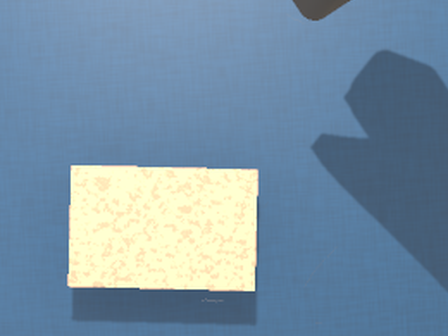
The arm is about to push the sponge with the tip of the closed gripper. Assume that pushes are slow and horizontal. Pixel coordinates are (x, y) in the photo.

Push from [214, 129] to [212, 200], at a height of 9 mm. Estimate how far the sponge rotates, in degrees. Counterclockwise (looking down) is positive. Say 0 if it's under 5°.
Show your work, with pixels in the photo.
In the photo, it goes mostly down.
The center of mass is at [163, 226].
The push's line passes right of the center of mass.
Pushing down, right of the center of mass, turns it clockwise.
Answer: -16
